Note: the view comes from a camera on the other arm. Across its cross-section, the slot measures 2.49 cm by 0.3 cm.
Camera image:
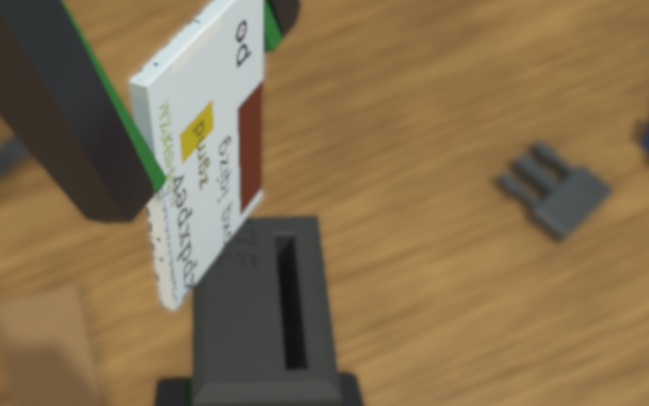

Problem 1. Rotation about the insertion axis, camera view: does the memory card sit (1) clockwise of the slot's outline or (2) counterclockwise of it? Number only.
1

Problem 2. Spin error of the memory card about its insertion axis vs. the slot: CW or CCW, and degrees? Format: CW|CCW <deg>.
CW 30

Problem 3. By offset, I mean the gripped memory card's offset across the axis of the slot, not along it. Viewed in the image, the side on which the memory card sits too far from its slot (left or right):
Left

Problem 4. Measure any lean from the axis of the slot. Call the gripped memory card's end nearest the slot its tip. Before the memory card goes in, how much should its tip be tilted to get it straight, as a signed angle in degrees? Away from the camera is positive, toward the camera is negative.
+2°
